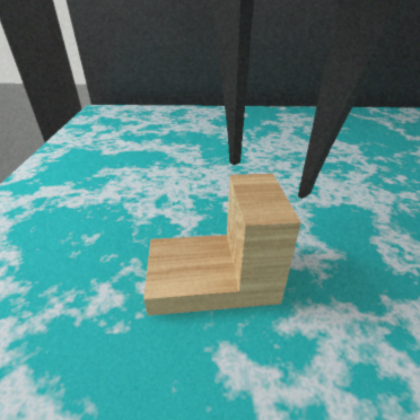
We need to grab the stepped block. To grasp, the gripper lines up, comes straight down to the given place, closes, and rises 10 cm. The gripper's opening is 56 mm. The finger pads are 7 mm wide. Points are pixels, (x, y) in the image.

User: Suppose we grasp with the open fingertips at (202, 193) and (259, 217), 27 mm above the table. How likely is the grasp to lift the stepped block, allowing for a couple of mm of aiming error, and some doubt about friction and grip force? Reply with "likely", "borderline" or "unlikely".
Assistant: unlikely
